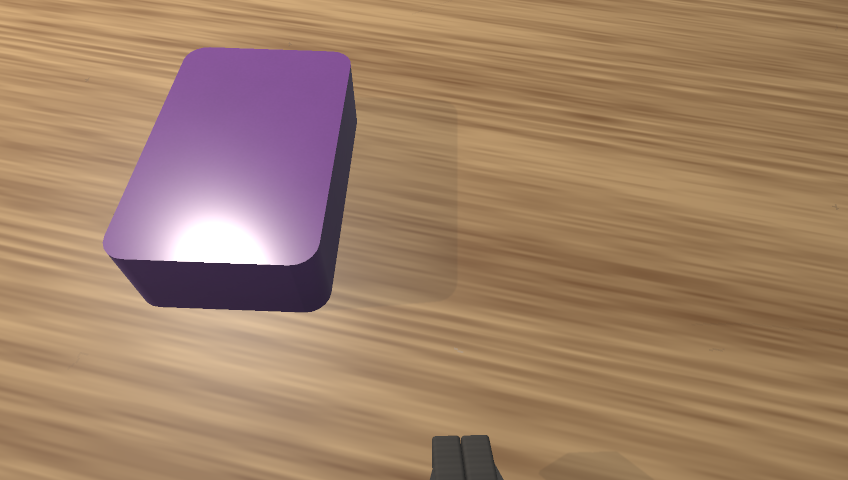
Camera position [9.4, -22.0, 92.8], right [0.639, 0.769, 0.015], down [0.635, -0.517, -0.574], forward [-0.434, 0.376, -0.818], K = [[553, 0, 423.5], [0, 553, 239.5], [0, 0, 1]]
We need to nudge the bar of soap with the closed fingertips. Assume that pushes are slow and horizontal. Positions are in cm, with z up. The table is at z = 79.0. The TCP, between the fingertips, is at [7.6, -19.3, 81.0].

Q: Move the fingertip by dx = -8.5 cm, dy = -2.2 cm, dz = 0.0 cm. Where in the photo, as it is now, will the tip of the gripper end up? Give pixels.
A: [177, 240]

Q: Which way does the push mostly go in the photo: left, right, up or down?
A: left

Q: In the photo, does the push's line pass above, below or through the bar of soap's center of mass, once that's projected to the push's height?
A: Below it

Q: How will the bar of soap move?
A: It slides, and turns clockwise by about 15° (seen from above).
